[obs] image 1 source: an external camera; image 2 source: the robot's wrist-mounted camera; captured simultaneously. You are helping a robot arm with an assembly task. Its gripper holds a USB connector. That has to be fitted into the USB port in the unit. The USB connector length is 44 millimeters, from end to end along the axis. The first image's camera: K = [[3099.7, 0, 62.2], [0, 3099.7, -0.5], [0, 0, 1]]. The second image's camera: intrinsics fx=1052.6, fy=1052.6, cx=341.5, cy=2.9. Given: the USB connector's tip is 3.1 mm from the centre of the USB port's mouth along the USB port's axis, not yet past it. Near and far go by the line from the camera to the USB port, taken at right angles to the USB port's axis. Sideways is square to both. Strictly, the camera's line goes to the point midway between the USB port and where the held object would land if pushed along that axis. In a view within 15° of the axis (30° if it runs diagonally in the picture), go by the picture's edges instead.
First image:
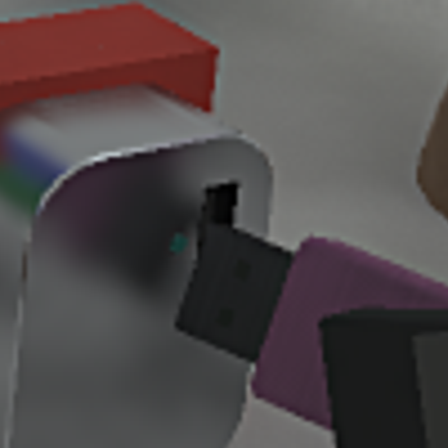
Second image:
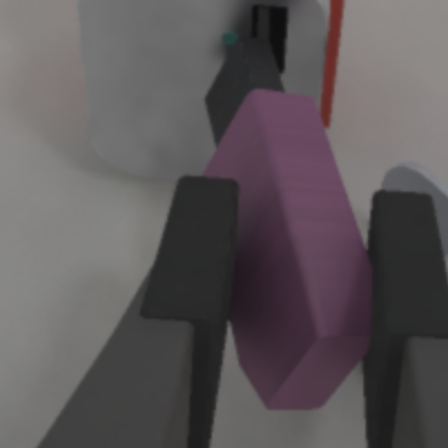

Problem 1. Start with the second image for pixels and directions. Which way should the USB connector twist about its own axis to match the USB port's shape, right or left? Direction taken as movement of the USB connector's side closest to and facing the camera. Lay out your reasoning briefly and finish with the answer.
Across its tip, its midline runs from (220, 67) to (251, 71)
Matched to the USB port, that would run from (218, 71) to (252, 67)
So it's rolled about 22° right
Answer: left
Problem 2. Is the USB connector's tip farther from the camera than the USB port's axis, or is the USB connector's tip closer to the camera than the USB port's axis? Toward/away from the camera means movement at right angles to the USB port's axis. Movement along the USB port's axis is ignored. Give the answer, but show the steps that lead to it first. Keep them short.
The second image: tip at (235, 69), USB port at (268, 40)
The first image: tip at (201, 276), USB port at (215, 235)
Let g be the gap along the axis, d the offset away from the second image's camera, and s the offset to the right in the second image
s ≈ -3.8 mm
In the second image it looks 4.2 mm out along the axis: 0.68 g + 0.73 d + 0.01 s = 4.2
In the first image it looks 4.5 mm across the axis (down is positive): 0.86 d - 0.52 s = 4.5
Solving: g = 3.1 mm, d = 2.9 mm
Answer: farther
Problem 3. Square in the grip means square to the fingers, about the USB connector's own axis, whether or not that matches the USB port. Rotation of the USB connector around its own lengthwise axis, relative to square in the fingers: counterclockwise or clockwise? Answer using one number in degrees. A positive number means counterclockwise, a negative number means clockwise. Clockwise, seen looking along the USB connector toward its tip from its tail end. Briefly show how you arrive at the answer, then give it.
Across its tip, its midline runs from (220, 67) to (251, 71)
Square in the fingers, that would run from (218, 71) to (252, 67)
So it's rolled about 22° clockwise
Answer: -22
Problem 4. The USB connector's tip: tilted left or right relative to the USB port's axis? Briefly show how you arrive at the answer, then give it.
Tip at (235, 69)
30 mm back along its center line: (288, 260)
If it were straight, that would be at (208, 262)
The difference has a component of 79.7 px right
At about 9.11 px/mm, that's 79.7 / 9.11 = 8.7 mm
Its tail end leans asin(8.7 / 30) = 17° that way, so its tip points left
Answer: left
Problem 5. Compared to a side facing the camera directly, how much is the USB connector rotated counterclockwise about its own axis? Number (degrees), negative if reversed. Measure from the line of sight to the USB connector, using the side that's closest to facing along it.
-34
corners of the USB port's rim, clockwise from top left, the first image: (204, 187), (239, 180), (226, 283), (192, 290)
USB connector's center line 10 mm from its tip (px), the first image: (277, 309)
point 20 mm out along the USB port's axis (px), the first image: (333, 311)
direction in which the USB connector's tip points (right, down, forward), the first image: [-0.78, -0.30, 0.55]
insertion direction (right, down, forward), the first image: [-0.57, -0.33, 0.76]
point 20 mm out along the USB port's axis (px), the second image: (255, 156)
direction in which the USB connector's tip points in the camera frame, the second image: [-0.27, -0.66, 0.70]
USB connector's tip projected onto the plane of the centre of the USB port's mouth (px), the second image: (238, 52)
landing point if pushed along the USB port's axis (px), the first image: (183, 264)
